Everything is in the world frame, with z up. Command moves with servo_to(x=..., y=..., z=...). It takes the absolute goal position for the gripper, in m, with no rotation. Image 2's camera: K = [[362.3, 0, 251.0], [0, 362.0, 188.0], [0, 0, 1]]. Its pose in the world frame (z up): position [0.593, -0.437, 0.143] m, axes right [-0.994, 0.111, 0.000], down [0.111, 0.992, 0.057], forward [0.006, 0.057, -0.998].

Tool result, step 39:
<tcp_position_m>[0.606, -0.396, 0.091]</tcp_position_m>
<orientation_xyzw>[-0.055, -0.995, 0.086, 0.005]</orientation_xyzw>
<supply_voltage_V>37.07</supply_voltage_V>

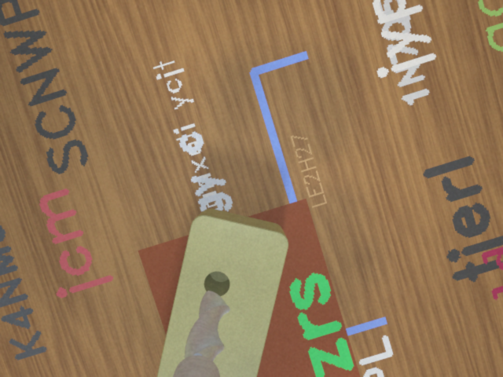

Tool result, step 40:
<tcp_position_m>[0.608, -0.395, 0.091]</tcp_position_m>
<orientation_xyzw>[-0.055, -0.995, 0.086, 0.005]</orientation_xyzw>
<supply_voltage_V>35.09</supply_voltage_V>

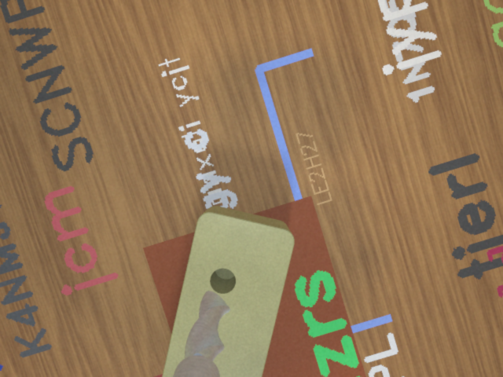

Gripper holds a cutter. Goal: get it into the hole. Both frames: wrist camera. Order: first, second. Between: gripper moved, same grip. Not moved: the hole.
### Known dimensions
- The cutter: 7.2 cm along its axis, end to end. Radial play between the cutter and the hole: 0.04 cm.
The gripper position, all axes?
[0.608, -0.395, 0.091]
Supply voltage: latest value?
35.09 V
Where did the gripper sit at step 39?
[0.606, -0.396, 0.091]
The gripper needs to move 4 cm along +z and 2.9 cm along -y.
servo_to(x=0.608, y=-0.424, z=0.131)
